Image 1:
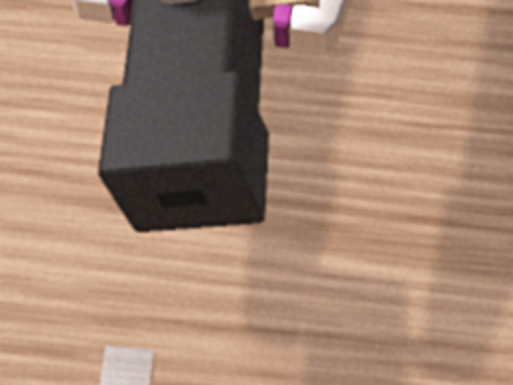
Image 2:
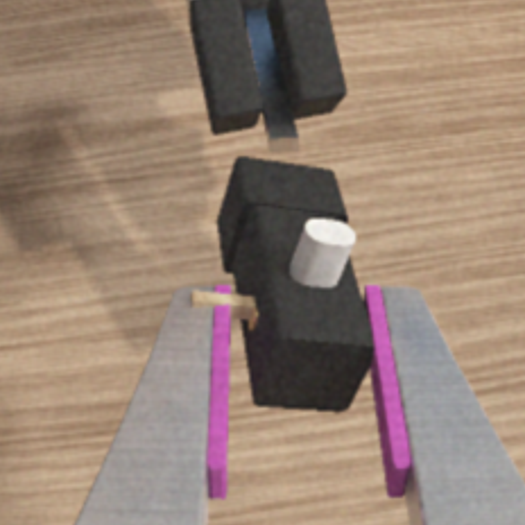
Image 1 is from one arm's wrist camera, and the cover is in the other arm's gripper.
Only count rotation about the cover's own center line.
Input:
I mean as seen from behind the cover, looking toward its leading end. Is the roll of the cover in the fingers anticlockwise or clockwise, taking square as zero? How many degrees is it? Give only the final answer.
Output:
14.7° clockwise

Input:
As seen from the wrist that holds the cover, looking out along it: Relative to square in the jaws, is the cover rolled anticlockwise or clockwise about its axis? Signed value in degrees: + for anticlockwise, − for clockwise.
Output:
-14.7

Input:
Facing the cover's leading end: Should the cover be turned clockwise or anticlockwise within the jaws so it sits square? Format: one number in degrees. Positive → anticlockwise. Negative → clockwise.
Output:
-14.7

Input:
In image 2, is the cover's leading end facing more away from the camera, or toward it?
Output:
away
